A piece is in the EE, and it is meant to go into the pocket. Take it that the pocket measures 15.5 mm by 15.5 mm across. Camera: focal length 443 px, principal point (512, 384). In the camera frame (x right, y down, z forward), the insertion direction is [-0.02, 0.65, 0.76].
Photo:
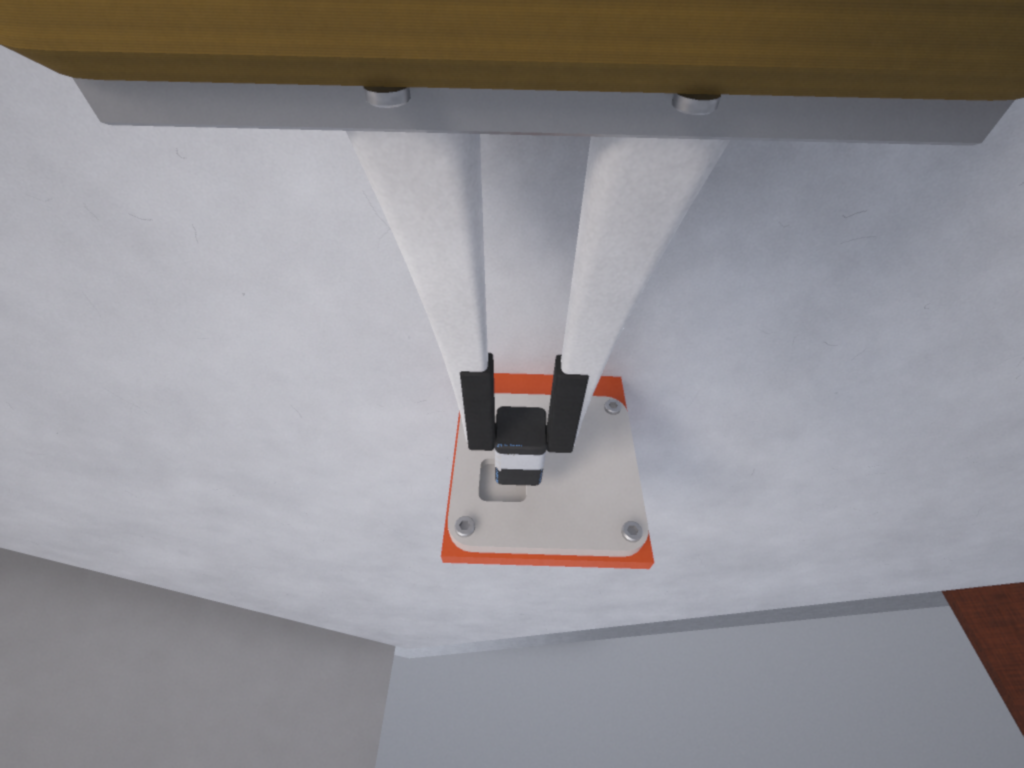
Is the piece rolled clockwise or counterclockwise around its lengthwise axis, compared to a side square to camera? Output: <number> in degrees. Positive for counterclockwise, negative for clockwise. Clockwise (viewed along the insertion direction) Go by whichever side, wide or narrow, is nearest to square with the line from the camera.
3
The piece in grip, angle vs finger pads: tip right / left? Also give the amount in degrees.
Left, 1°
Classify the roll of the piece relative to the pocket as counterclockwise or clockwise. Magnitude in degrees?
0°
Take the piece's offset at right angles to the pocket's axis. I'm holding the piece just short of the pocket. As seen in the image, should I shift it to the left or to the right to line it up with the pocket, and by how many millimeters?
To the left, 4.8 mm
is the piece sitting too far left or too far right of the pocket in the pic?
too far right
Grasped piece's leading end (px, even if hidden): (518, 465)
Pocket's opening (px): (503, 479)
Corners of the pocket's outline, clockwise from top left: (481, 458), (526, 459), (526, 502), (477, 501)
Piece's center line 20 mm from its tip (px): (521, 428)
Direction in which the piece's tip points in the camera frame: [-0.02, 0.64, 0.76]
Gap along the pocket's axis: 9.4 mm
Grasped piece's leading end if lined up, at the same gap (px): (503, 465)
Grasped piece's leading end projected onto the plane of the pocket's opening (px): (517, 479)
